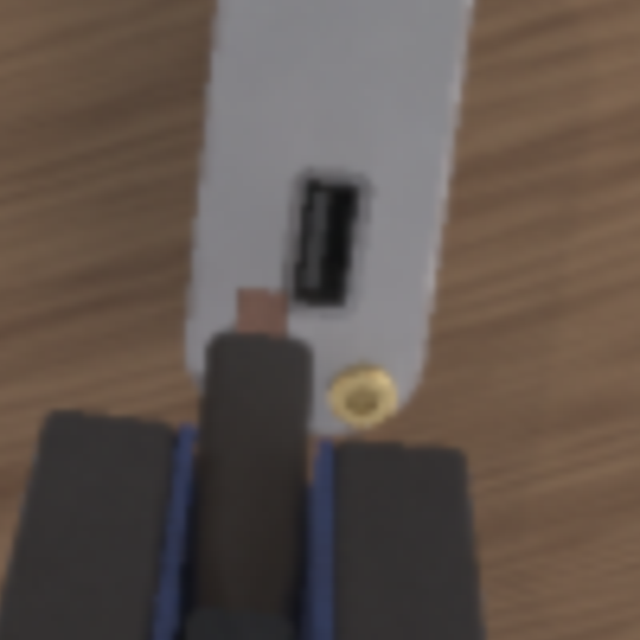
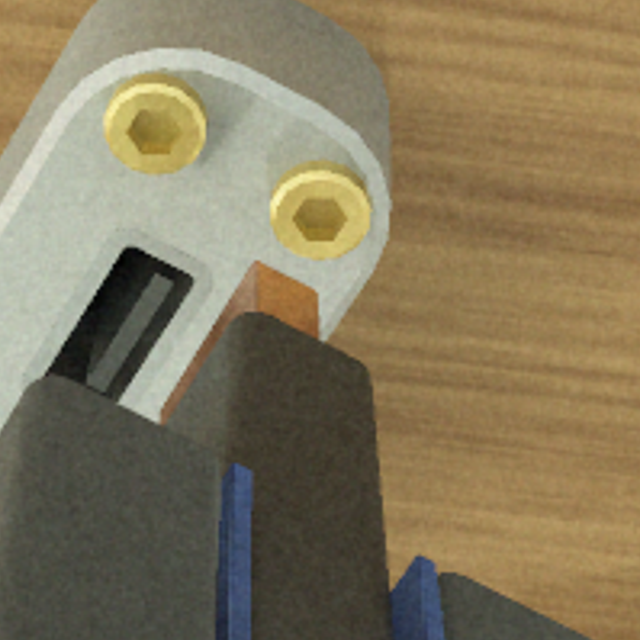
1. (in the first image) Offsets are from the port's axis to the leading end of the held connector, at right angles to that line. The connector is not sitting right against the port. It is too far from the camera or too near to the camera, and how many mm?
Too far from the camera, by 6.7 mm.
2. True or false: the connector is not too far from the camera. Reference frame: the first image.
False
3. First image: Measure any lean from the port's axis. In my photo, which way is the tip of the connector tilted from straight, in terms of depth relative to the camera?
Toward the camera
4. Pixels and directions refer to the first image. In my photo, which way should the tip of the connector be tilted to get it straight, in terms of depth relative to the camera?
Away from the camera
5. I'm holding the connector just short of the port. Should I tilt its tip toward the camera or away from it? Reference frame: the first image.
Away from the camera.
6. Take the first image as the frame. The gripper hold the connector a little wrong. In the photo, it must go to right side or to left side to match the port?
Right side
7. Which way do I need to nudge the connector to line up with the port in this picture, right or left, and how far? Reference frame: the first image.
Right, 6.0 mm
